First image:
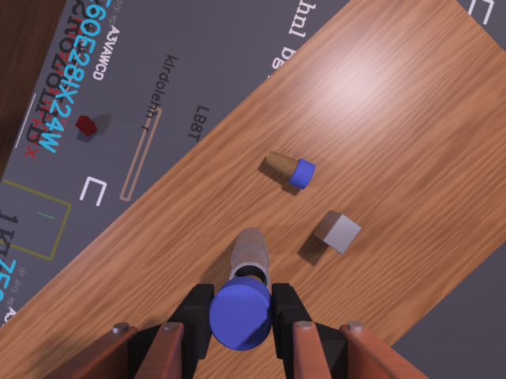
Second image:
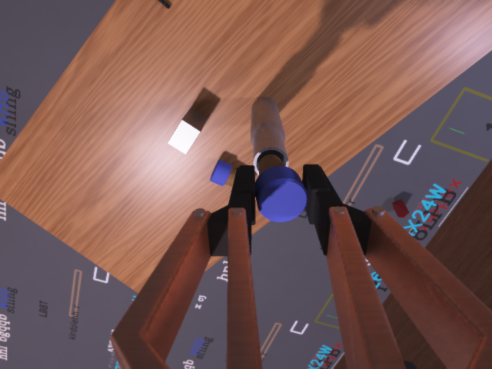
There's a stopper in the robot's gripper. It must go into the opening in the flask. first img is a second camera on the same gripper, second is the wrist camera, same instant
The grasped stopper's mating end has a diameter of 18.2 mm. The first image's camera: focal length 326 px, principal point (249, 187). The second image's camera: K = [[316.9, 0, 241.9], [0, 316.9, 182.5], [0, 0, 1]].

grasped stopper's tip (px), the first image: (251, 288)
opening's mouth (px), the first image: (249, 282)
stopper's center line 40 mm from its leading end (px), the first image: (240, 315)
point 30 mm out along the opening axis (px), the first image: (249, 301)
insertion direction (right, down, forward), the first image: [0.01, 0.01, 1.00]
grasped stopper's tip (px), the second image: (270, 164)
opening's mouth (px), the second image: (271, 163)
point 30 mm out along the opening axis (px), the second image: (273, 185)
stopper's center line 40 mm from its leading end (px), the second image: (281, 198)
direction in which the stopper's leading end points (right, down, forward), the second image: [-0.07, -0.48, 0.88]
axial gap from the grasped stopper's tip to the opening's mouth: 5.5 mm
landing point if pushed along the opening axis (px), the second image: (269, 161)
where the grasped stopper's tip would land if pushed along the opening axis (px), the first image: (251, 285)

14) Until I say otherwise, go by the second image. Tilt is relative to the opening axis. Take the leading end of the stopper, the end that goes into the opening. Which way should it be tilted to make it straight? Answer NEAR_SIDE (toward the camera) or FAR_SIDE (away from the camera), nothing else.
FAR_SIDE

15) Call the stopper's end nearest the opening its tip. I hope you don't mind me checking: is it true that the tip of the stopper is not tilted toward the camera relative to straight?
No

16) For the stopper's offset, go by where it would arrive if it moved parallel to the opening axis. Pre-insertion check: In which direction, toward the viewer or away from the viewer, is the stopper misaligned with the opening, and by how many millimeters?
Toward the viewer, 1.7 mm

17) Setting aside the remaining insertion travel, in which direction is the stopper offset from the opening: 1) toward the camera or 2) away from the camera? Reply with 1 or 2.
1

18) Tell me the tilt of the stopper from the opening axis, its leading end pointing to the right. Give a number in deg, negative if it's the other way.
-6

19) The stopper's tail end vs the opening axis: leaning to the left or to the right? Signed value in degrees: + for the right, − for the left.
6

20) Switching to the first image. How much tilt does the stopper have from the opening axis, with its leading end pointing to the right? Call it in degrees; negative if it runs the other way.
6

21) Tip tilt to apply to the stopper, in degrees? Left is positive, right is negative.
+6°
